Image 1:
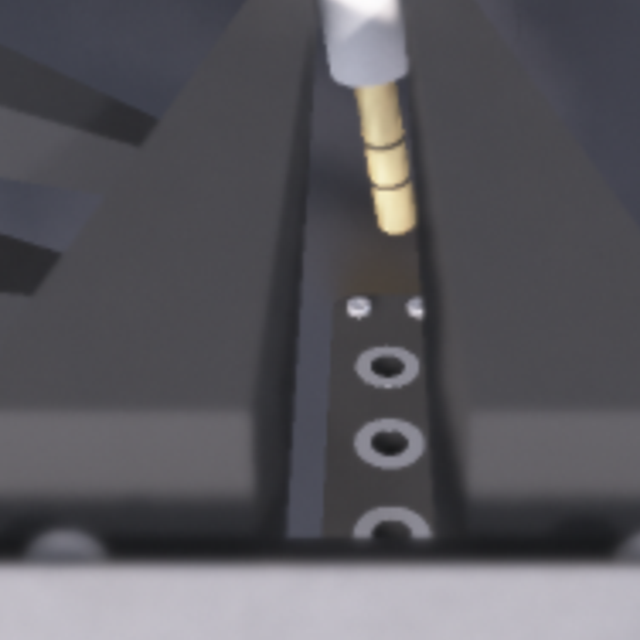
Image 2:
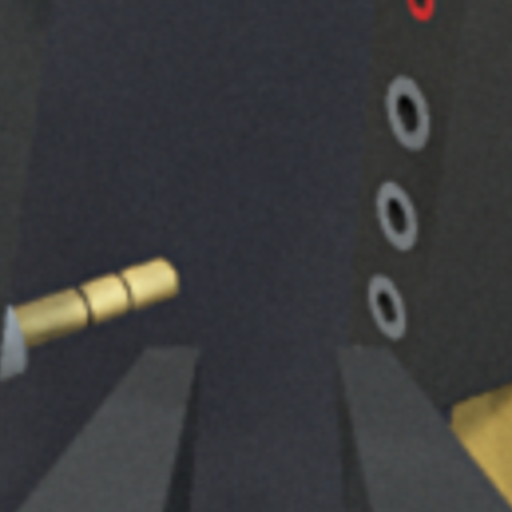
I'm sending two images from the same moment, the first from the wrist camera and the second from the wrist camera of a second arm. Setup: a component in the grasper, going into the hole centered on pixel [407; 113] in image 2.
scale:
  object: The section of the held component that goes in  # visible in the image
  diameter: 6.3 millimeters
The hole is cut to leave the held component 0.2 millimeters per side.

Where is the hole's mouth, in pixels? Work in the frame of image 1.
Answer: (391, 535)
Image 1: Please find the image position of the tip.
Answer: (398, 225)
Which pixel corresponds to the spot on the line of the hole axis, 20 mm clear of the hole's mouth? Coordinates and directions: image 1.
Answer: (392, 431)
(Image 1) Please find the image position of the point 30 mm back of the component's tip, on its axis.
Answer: (371, 65)
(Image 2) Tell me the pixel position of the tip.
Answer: (169, 277)
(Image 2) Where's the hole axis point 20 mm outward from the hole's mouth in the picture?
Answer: (303, 141)
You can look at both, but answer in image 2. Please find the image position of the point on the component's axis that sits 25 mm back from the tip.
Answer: (34, 323)
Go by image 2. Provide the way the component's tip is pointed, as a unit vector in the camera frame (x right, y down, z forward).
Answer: [0.80, -0.30, 0.53]
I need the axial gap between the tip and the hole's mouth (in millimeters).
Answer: 43.7 mm
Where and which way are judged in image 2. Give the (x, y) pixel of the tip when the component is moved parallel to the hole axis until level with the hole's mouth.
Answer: (393, 209)
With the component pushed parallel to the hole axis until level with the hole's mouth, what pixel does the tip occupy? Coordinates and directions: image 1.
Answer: (396, 446)
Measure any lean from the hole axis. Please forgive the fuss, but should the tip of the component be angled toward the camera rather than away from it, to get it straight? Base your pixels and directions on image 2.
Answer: Yes
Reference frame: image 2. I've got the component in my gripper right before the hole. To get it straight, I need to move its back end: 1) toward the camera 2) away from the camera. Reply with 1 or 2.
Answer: 2
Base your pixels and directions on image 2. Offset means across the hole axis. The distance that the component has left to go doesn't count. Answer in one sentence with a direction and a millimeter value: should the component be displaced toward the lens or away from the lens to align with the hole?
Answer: It should be displaced 13.4 mm toward the lens.
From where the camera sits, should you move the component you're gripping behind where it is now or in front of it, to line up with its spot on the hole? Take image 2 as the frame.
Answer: In front
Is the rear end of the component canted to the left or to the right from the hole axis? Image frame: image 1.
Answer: left
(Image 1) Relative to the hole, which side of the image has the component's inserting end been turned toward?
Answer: Right
